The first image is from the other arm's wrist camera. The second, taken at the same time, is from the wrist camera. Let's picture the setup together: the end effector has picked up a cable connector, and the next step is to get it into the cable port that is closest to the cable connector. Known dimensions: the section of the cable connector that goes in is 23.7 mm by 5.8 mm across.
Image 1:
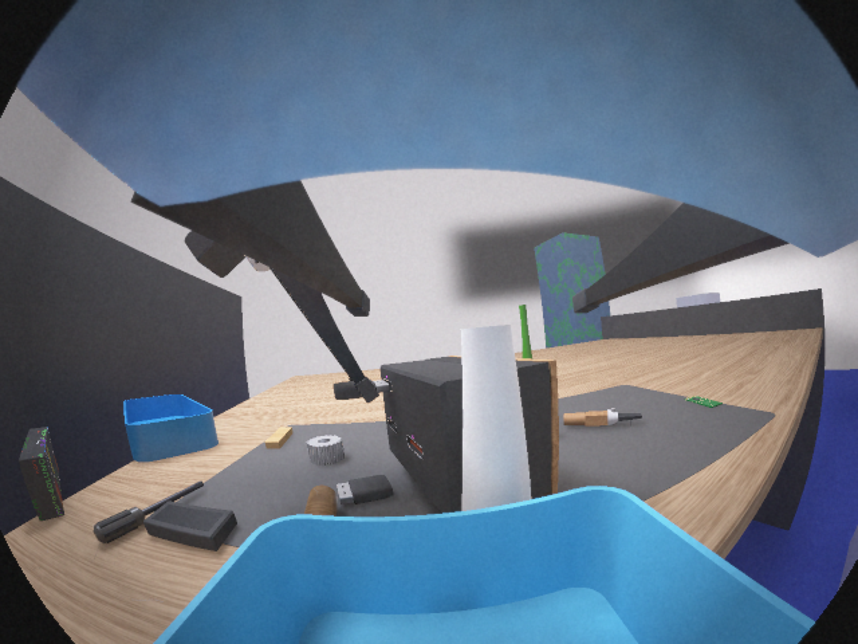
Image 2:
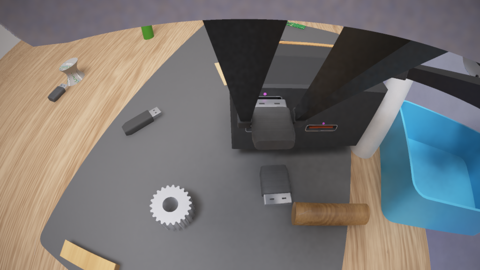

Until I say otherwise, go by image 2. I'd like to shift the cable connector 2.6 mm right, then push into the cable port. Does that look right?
Not yet. That move goes the wrong way. Move the cable connector 2.6 mm left. Then guide it straight in.
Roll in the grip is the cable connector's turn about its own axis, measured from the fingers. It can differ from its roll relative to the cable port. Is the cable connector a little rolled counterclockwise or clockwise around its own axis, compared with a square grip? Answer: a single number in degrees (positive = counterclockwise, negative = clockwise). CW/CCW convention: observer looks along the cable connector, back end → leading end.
0
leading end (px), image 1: (385, 385)
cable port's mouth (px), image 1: (387, 384)
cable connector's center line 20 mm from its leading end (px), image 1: (358, 388)
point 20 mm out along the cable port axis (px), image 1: (360, 388)
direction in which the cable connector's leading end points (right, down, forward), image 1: [0.92, -0.07, 0.39]
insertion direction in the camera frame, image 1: [0.92, -0.07, 0.39]
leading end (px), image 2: (268, 102)
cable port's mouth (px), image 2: (264, 100)
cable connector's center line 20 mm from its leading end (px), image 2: (271, 123)
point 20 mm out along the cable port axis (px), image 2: (267, 121)
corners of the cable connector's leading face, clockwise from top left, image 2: (251, 99), (285, 99), (284, 105), (251, 105)
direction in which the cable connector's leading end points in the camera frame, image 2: [-0.02, -0.78, 0.63]
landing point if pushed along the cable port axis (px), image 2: (268, 100)
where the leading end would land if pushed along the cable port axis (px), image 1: (388, 385)
